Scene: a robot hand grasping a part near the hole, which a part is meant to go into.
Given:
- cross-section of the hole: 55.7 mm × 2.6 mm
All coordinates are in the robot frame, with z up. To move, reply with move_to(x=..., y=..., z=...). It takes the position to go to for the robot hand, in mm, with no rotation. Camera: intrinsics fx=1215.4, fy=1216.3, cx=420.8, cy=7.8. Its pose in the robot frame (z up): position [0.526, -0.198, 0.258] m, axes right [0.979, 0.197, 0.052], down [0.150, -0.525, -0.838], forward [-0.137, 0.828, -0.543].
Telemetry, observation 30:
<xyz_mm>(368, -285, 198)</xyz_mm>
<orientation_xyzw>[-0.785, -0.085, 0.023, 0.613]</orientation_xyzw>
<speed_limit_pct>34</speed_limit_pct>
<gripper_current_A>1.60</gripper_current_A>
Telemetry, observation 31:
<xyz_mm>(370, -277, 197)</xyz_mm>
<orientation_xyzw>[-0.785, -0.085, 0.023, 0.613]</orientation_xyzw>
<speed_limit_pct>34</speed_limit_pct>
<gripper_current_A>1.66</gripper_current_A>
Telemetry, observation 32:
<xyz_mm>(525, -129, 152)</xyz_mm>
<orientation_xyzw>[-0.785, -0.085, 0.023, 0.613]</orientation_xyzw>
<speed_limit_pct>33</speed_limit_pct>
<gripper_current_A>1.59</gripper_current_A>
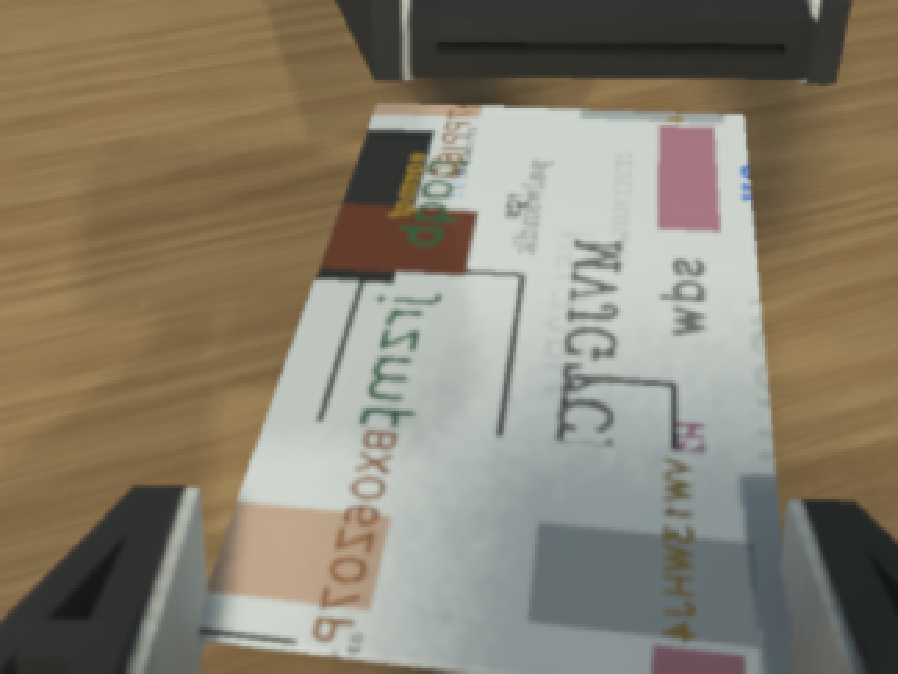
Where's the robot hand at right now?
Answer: (525, -129, 152)

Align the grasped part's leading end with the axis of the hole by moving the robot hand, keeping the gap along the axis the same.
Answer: move_to(x=535, y=-127, z=152)

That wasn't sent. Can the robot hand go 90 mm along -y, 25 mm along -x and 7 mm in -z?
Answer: move_to(x=500, y=-219, z=145)
